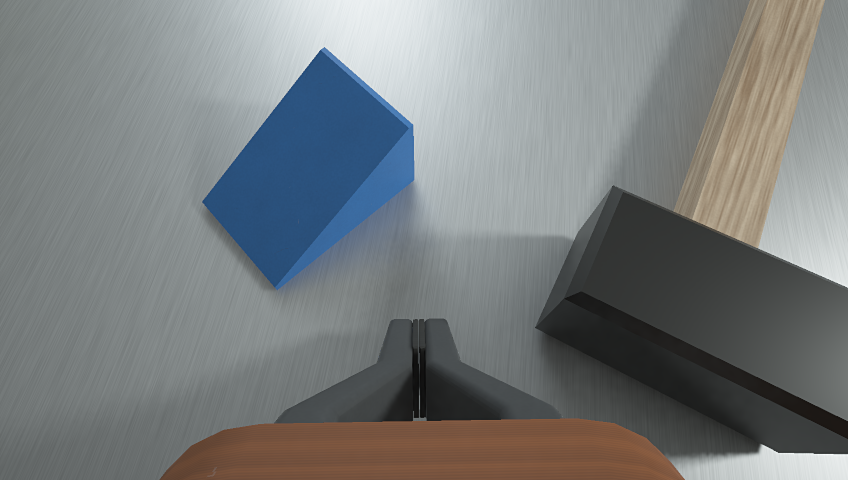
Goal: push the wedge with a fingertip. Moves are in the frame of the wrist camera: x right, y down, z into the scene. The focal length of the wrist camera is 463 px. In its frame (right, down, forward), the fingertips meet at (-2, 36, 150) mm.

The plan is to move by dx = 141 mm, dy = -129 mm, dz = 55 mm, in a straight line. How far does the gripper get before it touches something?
About 34 mm

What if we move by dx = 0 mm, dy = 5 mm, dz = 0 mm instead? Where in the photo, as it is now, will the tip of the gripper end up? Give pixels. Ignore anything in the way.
(418, 364)
